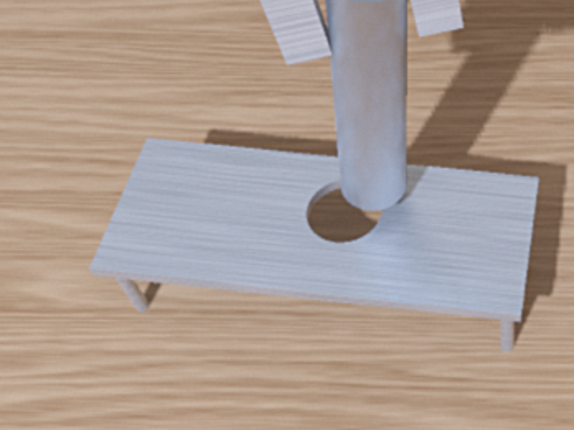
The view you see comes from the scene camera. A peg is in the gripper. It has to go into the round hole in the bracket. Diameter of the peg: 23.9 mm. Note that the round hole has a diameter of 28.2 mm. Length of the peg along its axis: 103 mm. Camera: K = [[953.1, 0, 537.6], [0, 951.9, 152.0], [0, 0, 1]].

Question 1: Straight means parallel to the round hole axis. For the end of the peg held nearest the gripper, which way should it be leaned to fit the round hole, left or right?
left
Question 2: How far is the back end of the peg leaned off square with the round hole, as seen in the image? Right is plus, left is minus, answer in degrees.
5°
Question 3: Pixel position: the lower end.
(373, 183)
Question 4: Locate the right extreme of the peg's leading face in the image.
(405, 178)
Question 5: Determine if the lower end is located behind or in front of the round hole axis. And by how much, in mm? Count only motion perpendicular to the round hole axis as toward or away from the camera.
behind, 2.9 mm
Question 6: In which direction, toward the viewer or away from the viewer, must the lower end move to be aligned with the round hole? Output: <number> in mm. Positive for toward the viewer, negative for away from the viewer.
+2.9
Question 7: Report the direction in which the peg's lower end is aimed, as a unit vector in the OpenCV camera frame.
[-0.11, 0.61, 0.79]
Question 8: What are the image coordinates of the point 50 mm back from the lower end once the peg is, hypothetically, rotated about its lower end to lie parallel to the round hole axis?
(356, 97)
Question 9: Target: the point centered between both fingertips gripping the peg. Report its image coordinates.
(374, 35)
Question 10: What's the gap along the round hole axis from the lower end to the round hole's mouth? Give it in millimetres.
8.6 mm
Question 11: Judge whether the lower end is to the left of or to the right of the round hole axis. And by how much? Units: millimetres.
right, 12.6 mm
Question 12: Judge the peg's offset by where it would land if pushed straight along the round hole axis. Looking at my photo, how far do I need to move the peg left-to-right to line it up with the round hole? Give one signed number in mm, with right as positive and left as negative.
-12.6 mm
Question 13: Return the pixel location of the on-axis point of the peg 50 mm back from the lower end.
(370, 95)
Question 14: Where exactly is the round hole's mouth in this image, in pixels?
(344, 210)
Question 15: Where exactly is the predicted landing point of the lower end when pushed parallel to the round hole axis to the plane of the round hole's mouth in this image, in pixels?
(376, 196)
